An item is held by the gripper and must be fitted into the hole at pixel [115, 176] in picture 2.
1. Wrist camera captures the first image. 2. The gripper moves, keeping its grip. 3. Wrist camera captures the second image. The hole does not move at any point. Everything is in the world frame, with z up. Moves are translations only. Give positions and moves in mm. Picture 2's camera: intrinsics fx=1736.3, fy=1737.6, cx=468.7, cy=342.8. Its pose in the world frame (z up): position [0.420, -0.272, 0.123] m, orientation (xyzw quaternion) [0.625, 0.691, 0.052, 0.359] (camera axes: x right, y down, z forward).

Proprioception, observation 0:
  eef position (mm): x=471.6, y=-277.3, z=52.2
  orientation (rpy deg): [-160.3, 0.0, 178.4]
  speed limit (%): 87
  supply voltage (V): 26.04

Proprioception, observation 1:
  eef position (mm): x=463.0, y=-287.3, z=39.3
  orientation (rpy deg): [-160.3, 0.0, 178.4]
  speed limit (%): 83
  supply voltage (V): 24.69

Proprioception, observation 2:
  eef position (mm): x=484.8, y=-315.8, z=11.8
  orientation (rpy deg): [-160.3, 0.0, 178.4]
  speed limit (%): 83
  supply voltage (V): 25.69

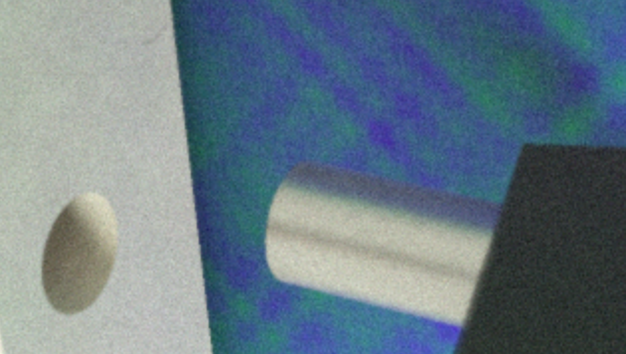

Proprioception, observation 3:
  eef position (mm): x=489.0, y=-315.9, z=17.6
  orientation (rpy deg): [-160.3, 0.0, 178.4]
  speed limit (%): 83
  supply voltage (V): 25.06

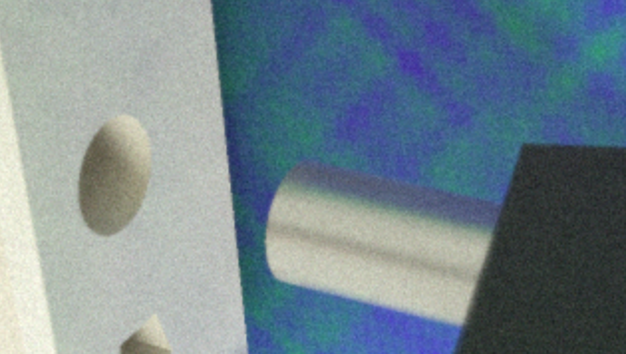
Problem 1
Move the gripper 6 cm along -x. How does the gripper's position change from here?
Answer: x=-60.0, y=0.0, z=0.0

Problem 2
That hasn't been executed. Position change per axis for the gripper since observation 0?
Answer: x=17.4, y=-38.6, z=-34.6

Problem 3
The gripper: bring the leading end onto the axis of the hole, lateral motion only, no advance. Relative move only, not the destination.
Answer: x=0.0, y=0.0, z=0.0
